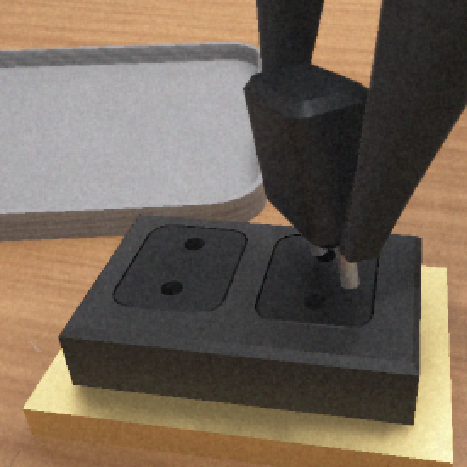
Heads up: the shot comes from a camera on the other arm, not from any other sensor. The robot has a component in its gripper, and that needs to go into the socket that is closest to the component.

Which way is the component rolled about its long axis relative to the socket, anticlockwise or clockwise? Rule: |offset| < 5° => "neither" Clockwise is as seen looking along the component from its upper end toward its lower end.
anticlockwise

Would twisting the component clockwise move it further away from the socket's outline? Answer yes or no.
No

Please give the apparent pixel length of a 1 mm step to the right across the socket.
3.9

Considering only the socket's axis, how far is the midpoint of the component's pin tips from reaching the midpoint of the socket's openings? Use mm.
4.2 mm

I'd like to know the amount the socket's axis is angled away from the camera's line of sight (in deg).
50.9

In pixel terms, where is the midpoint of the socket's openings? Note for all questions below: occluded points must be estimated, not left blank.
(320, 277)

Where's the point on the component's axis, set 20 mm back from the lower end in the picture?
(321, 196)

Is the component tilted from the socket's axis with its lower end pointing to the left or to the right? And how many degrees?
9.0° right

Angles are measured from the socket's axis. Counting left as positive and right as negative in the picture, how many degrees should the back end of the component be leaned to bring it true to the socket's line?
-9.0°

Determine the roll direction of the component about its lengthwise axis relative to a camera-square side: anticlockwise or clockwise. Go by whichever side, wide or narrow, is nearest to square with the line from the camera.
anticlockwise

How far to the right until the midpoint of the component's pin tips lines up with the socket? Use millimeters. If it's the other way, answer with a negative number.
-3.5

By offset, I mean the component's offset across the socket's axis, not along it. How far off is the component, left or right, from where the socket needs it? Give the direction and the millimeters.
3.5 mm right

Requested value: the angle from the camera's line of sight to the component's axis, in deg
59.4

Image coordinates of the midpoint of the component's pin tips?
(334, 268)

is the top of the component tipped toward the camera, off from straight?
no

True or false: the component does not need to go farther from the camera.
False

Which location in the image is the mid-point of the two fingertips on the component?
(314, 198)

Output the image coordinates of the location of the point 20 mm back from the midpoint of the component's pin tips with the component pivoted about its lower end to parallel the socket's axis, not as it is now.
(335, 200)

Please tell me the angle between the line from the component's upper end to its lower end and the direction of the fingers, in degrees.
19.0
